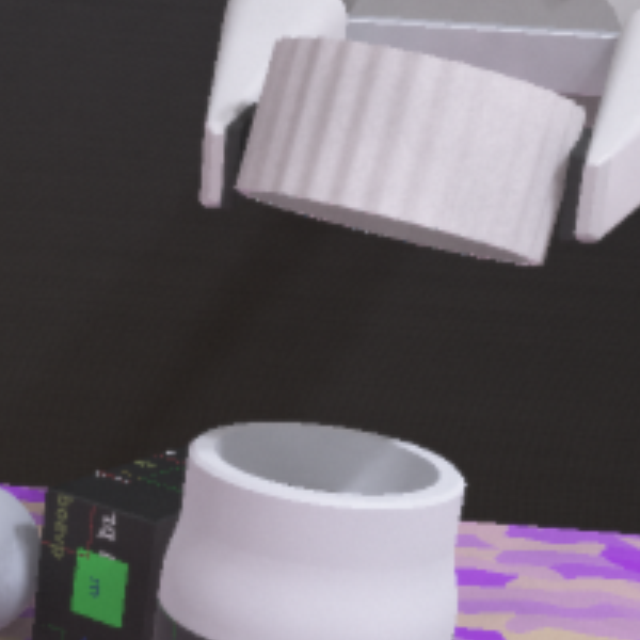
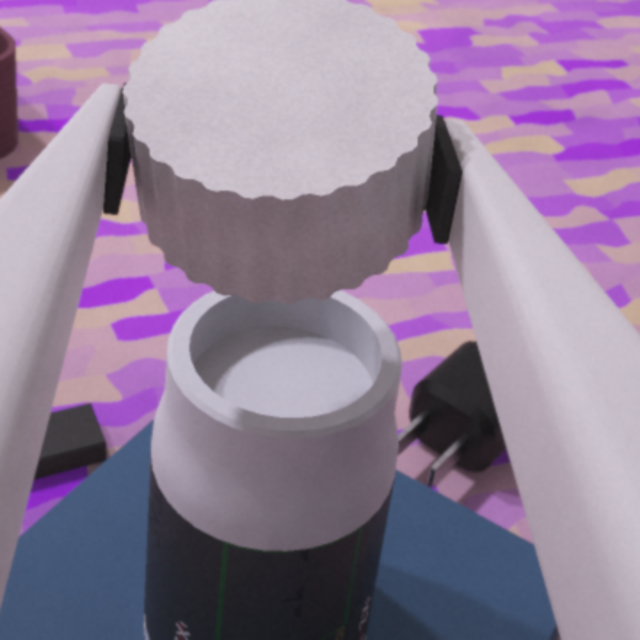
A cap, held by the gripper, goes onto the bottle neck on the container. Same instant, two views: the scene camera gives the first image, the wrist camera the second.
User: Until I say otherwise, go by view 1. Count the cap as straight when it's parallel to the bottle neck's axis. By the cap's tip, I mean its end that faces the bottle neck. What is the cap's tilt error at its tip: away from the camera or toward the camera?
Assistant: The tip is off by 12.9° toward the camera.
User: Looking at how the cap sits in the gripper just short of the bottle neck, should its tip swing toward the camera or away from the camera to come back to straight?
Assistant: Its tip should swing 12.9° away from the camera.
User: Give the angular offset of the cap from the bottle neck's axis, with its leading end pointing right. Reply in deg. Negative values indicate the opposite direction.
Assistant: -7.3
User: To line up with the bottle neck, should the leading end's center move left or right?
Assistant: Left
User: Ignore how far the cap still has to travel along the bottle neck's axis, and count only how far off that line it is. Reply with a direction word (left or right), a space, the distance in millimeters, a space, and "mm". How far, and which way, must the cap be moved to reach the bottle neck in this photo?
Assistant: left 4.1 mm
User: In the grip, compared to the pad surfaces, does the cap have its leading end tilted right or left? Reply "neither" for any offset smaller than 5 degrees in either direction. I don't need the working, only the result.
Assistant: Left
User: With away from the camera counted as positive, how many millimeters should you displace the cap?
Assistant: -3.2 mm
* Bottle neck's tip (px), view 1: (326, 459)
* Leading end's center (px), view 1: (386, 227)
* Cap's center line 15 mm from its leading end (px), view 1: (412, 133)
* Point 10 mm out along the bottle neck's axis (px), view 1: (334, 400)
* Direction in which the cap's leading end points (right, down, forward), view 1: [-0.25, 0.96, 0.13]
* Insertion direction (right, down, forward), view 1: [-0.08, 0.95, 0.32]
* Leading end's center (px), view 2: (284, 187)
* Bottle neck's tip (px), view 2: (286, 347)
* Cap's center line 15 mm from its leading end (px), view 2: (282, 124)
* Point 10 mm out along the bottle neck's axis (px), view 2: (290, 305)
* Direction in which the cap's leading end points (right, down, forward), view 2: [-0.02, 0.75, 0.66]
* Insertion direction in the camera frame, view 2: [-0.11, 0.88, 0.46]
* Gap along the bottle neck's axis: 38.3 mm
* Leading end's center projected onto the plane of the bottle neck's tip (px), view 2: (266, 359)
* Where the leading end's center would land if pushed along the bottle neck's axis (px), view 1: (352, 457)
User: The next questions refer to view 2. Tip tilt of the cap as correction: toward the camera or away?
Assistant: As correction, the tip should be tilted 14.0° toward the camera.
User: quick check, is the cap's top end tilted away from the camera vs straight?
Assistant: no
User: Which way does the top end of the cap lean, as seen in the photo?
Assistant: Left
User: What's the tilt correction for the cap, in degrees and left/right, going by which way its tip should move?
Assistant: 4.8° left
